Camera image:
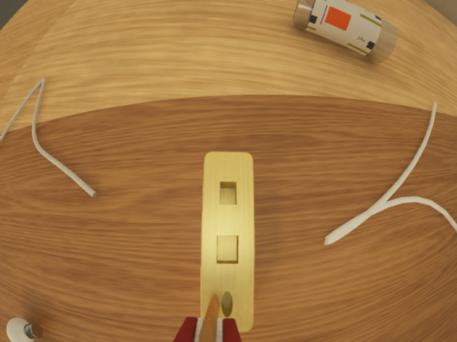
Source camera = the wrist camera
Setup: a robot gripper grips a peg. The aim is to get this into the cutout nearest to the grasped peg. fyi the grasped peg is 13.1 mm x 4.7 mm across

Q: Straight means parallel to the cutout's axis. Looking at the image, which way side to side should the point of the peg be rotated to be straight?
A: Left

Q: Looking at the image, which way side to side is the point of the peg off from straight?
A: Right

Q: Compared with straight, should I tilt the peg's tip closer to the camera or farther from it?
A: Farther from the camera.

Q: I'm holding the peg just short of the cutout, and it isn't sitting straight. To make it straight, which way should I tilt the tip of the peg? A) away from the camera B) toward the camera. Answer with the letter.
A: A

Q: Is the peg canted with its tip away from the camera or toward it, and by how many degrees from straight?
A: Tip toward the camera, 2°

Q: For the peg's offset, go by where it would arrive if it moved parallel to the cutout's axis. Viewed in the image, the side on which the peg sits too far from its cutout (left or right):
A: Left

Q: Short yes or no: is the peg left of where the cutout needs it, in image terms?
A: Yes
